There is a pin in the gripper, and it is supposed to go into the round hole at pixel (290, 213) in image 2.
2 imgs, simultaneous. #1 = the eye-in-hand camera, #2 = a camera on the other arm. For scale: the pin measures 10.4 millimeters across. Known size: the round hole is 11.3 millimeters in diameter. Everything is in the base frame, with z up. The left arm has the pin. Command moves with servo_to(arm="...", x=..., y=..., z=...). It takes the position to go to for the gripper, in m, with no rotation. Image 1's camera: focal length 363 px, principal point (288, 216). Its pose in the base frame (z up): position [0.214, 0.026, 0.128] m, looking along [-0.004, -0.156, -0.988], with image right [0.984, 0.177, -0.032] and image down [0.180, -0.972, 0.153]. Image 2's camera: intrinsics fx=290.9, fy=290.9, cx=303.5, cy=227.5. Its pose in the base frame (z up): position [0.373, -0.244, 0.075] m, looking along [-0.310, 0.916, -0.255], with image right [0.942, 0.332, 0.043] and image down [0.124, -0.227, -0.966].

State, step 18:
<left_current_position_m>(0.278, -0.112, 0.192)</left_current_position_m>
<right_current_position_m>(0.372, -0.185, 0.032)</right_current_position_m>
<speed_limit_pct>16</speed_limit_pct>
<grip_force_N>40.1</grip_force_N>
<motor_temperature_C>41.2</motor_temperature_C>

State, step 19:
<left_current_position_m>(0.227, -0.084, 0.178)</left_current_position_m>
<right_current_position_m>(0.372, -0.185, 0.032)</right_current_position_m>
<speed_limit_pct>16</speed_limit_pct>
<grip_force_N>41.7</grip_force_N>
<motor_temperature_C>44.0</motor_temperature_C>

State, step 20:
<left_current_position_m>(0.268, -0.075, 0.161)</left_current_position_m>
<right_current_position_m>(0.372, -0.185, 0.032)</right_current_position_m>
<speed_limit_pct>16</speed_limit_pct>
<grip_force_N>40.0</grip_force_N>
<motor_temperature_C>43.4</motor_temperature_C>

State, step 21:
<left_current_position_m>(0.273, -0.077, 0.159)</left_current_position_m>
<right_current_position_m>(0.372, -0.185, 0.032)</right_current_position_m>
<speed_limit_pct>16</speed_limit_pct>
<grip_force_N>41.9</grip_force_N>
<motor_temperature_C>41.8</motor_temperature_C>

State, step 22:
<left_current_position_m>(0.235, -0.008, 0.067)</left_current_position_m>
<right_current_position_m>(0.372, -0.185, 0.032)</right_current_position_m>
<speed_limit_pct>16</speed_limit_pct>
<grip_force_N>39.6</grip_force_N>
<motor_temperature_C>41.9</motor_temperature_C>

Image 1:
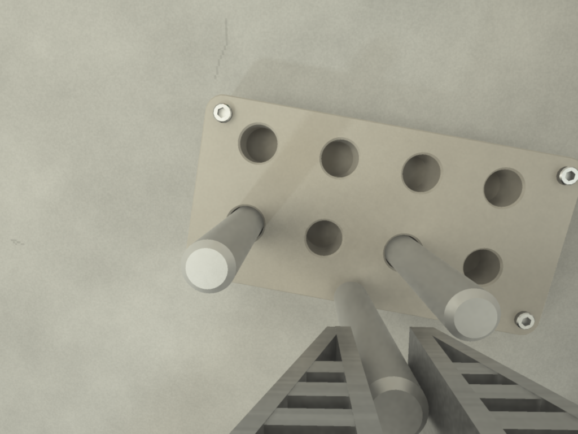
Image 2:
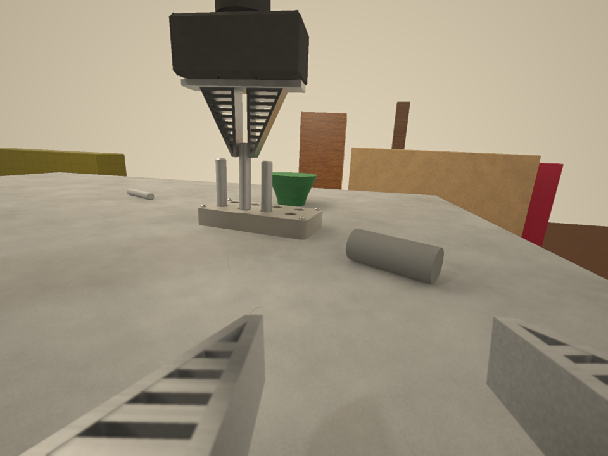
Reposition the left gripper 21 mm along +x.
servo_to(arm="left", x=0.256, y=-0.008, z=0.067)
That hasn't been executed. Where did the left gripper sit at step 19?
(0.227, -0.084, 0.178)
